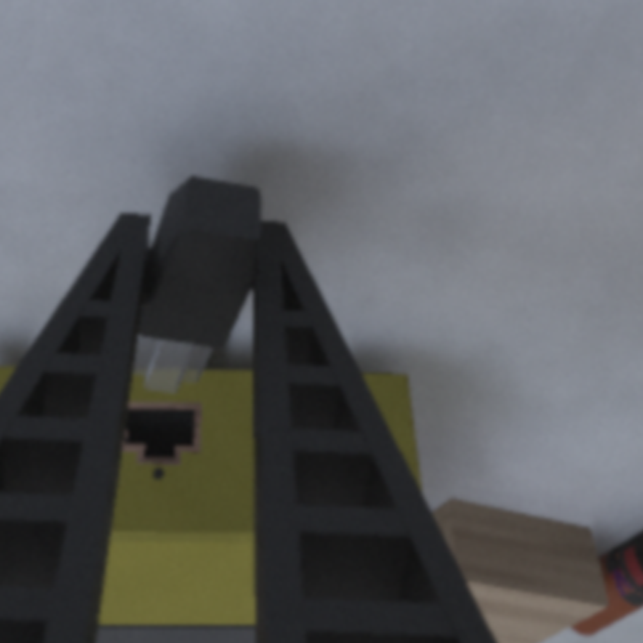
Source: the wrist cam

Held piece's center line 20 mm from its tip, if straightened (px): (164, 290)
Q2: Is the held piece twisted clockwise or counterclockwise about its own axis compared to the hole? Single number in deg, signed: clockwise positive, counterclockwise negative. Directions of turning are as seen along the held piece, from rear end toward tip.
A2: 2
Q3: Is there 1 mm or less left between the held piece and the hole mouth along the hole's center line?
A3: No
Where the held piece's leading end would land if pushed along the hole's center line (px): (160, 426)
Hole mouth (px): (160, 426)
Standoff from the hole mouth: 21.9 mm
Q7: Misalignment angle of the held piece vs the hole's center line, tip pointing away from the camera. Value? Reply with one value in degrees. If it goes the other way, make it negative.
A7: 0
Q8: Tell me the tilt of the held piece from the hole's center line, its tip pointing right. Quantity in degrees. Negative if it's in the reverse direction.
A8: -11
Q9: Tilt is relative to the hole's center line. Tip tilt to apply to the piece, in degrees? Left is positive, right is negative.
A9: -11°
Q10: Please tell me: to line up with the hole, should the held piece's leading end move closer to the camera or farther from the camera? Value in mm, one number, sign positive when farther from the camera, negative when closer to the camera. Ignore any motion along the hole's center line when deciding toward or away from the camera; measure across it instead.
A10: -0.1
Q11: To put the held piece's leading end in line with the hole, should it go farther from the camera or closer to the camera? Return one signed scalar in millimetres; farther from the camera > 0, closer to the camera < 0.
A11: -0.1
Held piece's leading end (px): (162, 360)
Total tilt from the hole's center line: 11°
